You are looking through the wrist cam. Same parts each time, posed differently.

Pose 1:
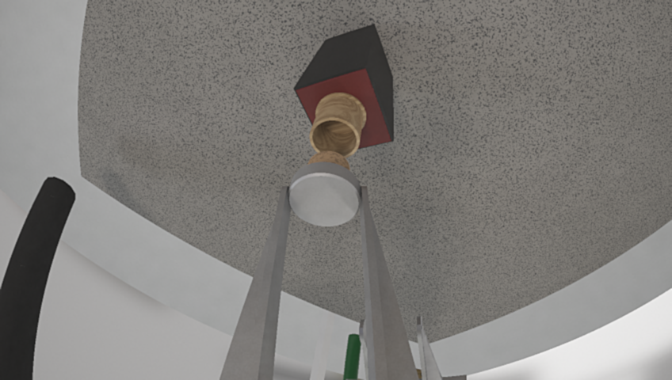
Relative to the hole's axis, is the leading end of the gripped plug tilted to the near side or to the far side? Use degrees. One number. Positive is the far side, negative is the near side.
3.1
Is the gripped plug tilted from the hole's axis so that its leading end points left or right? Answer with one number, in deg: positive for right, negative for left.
-3.7

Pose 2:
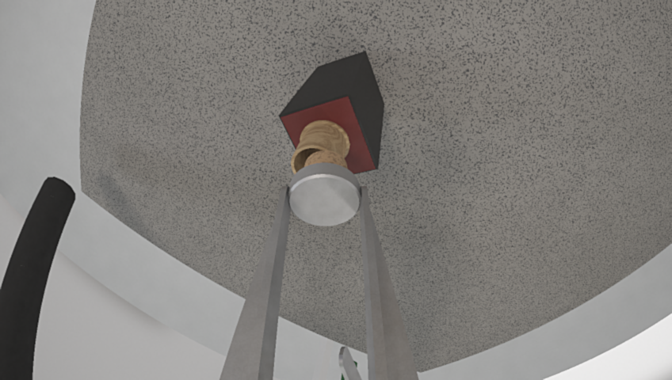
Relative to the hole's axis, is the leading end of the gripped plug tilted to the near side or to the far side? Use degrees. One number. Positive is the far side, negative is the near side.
-1.2
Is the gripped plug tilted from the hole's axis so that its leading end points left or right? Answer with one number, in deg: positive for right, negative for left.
-10.4

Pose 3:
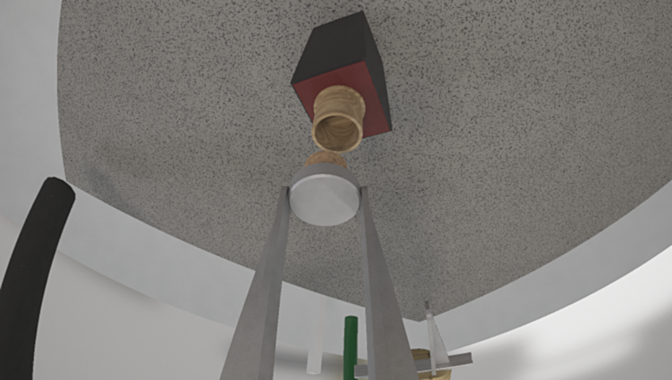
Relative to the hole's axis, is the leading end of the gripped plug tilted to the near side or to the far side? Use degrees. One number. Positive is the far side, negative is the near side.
4.4
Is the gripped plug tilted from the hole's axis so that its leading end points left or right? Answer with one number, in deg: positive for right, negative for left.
-3.0

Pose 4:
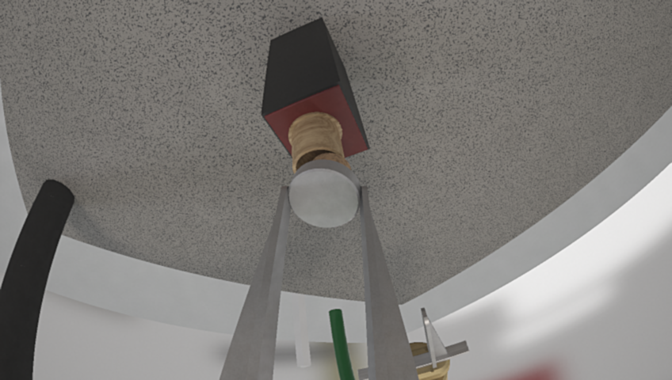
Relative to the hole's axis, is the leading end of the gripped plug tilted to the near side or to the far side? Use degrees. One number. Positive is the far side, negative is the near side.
16.3
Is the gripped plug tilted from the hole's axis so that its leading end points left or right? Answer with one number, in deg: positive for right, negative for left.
12.3
